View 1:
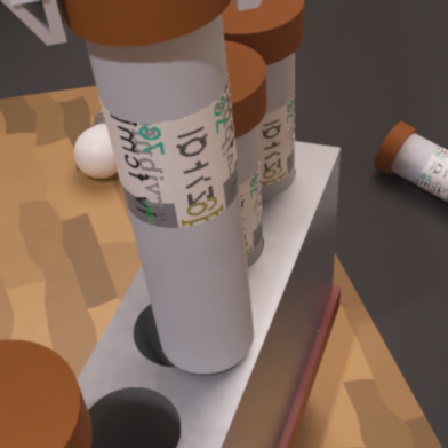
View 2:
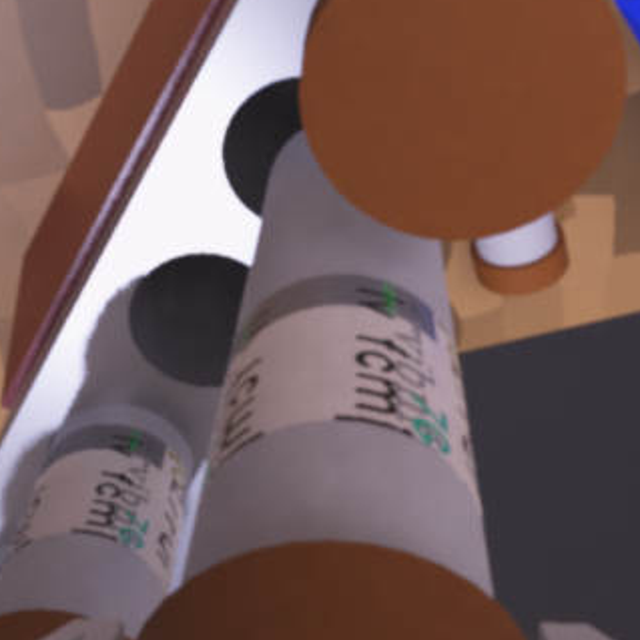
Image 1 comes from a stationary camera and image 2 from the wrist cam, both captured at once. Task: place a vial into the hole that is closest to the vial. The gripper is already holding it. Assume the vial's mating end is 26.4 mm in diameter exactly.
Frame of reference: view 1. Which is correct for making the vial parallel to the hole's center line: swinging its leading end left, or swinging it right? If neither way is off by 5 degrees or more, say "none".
none

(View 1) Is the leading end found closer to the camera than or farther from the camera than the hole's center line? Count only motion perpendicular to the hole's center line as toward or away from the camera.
Closer

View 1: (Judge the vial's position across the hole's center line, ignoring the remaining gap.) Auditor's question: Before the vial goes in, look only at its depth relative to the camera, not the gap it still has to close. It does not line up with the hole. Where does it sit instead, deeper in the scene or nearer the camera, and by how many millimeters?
Nearer the camera, 5.4 mm

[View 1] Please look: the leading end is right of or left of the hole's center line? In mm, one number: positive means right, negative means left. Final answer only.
7.5

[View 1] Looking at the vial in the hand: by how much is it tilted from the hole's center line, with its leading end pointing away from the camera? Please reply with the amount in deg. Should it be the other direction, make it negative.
0

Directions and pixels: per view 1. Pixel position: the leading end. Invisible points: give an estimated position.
(207, 337)

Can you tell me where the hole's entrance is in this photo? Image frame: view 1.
(179, 328)

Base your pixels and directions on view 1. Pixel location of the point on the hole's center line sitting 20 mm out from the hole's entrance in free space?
(171, 282)

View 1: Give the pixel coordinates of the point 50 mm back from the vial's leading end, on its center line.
(184, 205)

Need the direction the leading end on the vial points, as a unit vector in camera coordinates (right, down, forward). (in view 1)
[0.16, 0.67, 0.72]

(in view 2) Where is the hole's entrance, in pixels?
(304, 156)

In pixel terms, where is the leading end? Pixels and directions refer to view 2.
(349, 190)

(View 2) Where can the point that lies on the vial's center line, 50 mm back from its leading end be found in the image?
(344, 350)

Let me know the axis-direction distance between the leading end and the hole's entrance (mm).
1.1 mm

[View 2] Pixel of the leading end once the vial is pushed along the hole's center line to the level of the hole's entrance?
(349, 188)

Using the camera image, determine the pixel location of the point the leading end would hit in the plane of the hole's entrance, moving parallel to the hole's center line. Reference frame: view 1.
(207, 339)
